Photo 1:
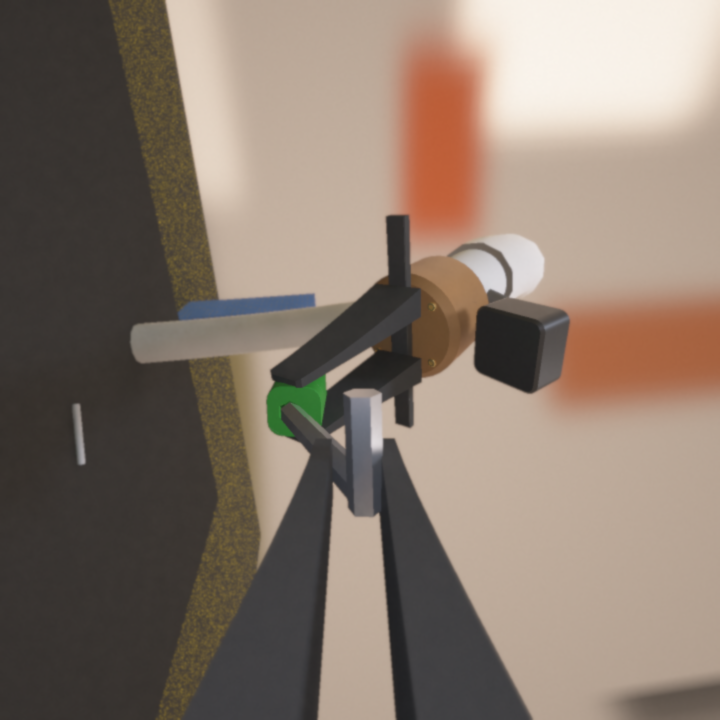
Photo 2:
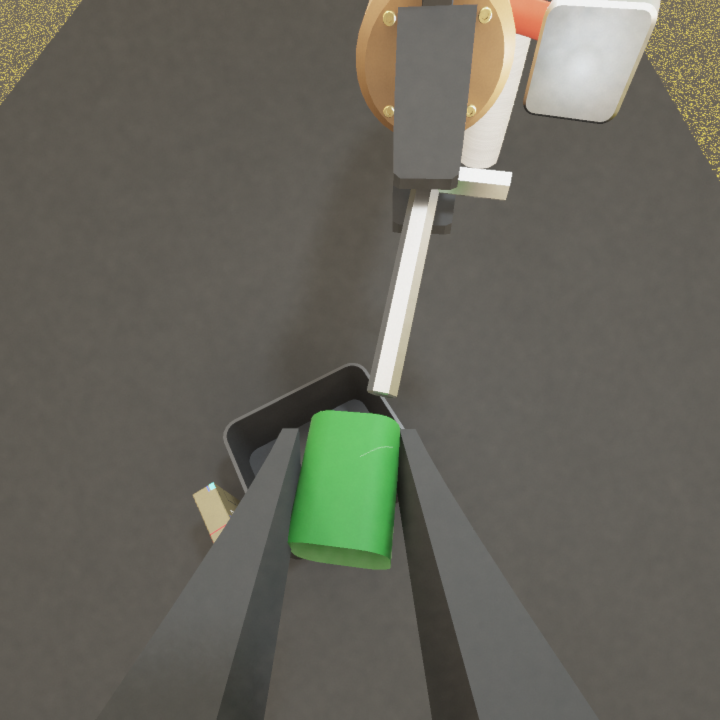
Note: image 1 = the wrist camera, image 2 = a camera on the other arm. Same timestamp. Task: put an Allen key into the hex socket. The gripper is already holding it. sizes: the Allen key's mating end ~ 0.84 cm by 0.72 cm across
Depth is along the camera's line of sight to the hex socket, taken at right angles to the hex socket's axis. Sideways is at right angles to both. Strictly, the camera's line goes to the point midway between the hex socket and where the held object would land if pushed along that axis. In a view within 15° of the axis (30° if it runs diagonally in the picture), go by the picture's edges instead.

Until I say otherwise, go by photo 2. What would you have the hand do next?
Tilt the Allen key's back end 5° left and 24° away from the camera, pivoting on its tip. Move the Allen key 0.47 cm left and 0.25 cm away from the camera. Then slide it straight in.
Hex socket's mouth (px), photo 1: (289, 411)
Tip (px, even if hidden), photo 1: (290, 412)
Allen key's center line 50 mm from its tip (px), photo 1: (338, 463)
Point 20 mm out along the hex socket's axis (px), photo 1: (281, 435)
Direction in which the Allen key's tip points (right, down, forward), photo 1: [-0.40, -0.16, 0.90]
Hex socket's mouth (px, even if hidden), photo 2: (358, 435)
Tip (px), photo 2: (381, 395)
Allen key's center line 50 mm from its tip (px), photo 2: (416, 228)
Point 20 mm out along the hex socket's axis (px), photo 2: (367, 371)
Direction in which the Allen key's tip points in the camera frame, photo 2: [-0.22, 0.96, -0.17]
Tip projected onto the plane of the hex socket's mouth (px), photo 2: (377, 433)
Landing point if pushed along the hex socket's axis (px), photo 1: (294, 400)
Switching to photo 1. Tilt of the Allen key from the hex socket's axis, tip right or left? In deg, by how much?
Left, 19°
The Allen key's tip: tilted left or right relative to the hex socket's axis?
Left
